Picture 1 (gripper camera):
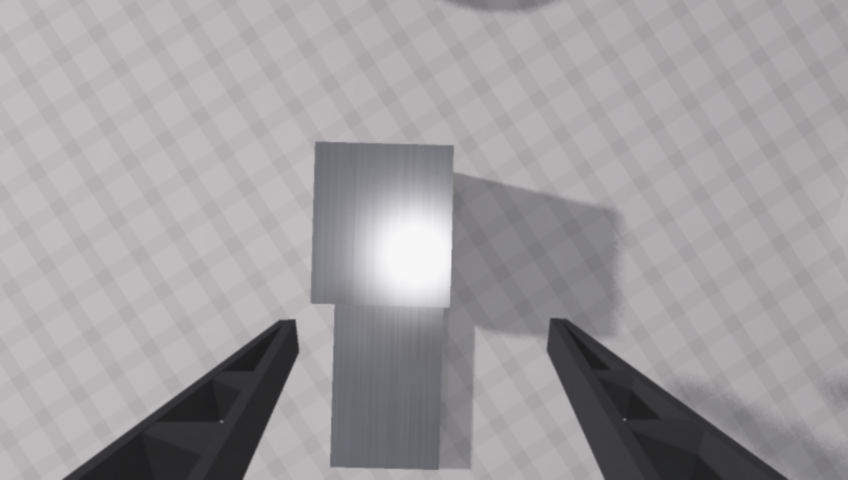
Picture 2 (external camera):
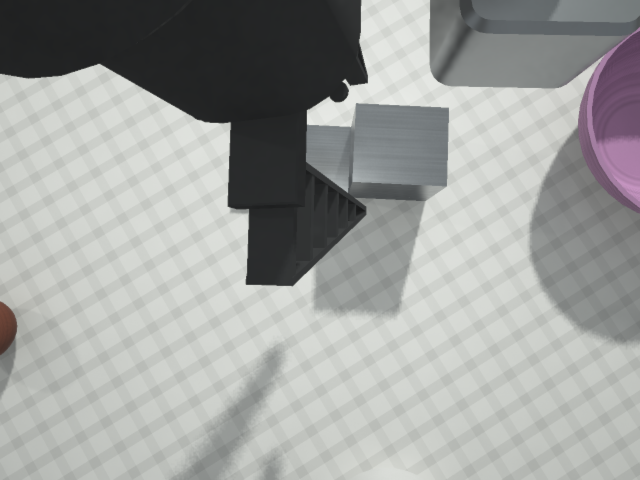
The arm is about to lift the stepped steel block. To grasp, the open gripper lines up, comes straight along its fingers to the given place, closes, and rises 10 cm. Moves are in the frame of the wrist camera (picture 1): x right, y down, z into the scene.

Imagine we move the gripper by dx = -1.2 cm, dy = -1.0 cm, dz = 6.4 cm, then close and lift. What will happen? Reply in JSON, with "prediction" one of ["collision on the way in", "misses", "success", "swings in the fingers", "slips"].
{"prediction": "success"}

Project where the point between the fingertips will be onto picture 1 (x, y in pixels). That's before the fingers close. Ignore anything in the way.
(392, 273)
